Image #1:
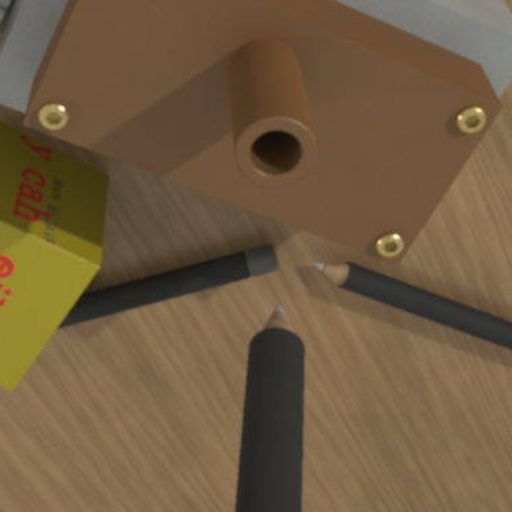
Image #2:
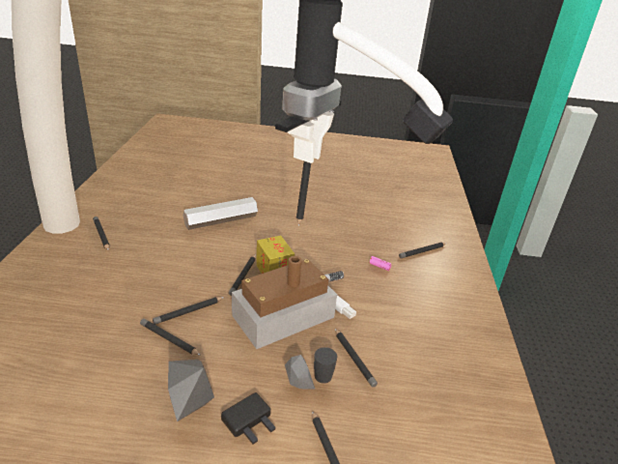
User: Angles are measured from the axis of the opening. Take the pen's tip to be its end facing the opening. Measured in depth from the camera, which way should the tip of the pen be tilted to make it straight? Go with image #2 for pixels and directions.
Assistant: Away from the camera

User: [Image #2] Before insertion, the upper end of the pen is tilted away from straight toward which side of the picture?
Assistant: Right

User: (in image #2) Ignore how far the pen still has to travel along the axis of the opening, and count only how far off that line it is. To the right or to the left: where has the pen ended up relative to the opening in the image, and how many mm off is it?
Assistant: To the right, 1 mm

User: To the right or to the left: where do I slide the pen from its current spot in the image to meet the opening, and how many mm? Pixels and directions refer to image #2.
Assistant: To the left, 1 mm

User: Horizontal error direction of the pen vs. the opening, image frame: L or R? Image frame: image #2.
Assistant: R

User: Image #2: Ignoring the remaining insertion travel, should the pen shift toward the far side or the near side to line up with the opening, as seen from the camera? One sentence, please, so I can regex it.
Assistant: It should shift toward the near side.
